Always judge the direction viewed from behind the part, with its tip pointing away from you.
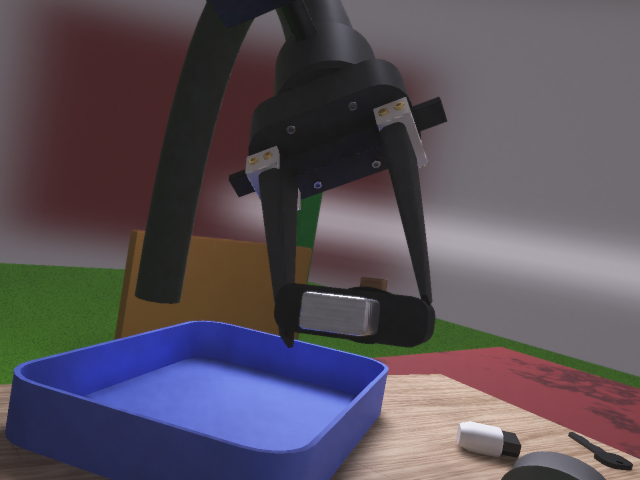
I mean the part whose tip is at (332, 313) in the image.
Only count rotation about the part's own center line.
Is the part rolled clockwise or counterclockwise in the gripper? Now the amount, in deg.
23.5° counterclockwise
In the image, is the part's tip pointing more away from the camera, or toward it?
toward
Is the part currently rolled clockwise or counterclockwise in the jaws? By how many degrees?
23.5° counterclockwise
